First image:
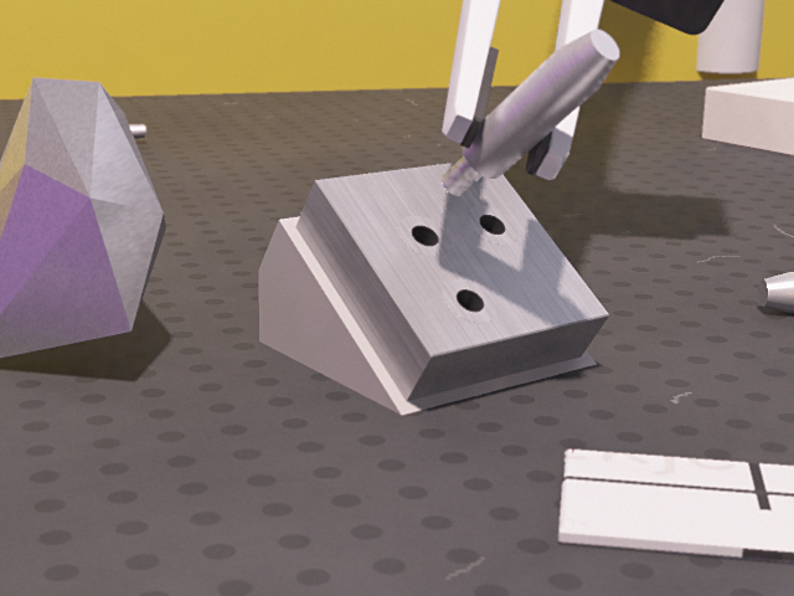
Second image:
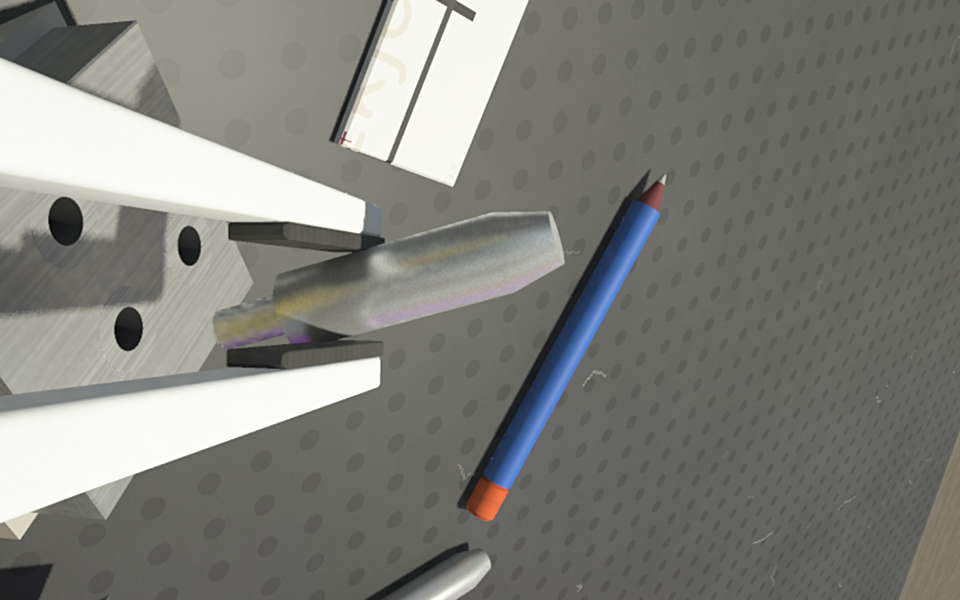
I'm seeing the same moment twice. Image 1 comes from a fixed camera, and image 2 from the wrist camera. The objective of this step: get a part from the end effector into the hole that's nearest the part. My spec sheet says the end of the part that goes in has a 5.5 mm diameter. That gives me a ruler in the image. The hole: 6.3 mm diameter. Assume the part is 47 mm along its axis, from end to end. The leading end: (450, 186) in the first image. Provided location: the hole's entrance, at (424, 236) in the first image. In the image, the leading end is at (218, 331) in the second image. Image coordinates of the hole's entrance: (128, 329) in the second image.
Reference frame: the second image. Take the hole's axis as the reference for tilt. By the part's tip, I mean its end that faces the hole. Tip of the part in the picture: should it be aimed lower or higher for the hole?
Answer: higher

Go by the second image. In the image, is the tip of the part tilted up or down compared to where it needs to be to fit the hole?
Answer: down

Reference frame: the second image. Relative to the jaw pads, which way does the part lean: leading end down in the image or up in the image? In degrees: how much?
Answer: Down, 15 degrees

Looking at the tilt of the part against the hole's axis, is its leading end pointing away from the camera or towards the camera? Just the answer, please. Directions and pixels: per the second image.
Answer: Towards

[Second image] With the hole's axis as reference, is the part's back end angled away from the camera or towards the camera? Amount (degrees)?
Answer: Away, 4 degrees
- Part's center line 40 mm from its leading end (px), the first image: (578, 69)
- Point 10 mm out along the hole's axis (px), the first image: (442, 202)
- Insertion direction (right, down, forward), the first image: [-0.35, 0.66, 0.67]
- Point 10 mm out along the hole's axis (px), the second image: (190, 330)
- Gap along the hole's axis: 14.4 mm
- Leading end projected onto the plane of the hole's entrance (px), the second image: (128, 329)
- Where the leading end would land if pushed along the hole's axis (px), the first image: (425, 235)
